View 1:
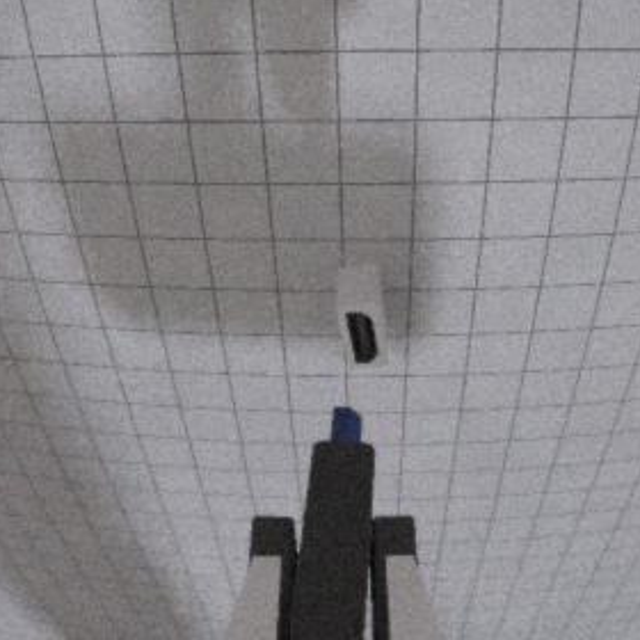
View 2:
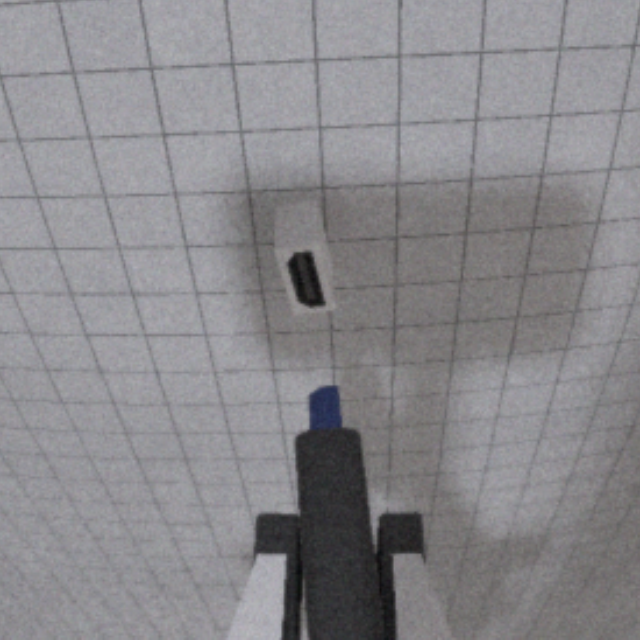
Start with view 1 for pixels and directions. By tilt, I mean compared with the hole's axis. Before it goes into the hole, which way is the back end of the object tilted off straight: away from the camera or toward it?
The back end is tilted 2.3° toward the camera.
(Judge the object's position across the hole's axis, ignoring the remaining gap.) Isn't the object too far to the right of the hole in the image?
No
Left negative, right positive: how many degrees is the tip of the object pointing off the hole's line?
2.4°
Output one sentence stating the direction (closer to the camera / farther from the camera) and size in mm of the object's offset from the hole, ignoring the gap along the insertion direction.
The object is 3 mm closer to the camera.
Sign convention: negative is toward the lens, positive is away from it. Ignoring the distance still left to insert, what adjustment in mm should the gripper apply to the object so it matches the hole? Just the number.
3
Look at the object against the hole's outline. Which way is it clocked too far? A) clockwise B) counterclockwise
A
